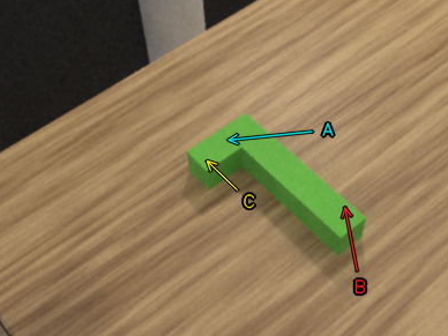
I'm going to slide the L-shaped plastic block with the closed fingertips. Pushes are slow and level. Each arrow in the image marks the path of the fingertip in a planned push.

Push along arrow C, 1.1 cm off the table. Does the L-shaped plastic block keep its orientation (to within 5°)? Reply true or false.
false
